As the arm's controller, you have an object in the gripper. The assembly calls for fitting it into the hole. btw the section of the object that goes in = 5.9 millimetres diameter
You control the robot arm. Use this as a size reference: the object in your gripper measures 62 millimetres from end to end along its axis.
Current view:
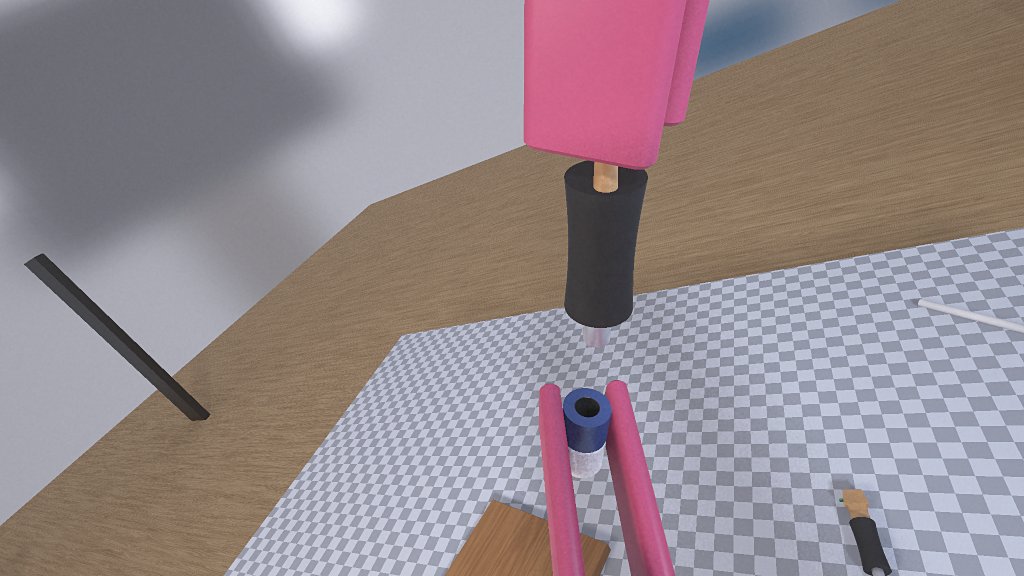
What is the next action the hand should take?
Tilt the object's back end 3° right, pivoting on its leading end. Then push it straight in.
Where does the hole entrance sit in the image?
[587, 406]
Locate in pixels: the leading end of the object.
[596, 338]
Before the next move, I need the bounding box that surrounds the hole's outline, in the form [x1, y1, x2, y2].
[575, 397, 599, 417]
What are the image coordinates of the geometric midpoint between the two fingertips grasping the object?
[606, 133]
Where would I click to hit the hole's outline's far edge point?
[588, 397]
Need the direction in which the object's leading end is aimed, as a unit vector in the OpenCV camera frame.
[0.07, 0.78, 0.62]
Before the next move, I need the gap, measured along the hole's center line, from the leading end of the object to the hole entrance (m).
0.0241
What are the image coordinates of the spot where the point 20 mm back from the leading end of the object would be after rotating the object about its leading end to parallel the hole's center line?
[606, 265]
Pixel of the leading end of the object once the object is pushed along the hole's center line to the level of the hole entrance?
[587, 406]
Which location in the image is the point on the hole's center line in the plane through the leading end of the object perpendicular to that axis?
[596, 338]
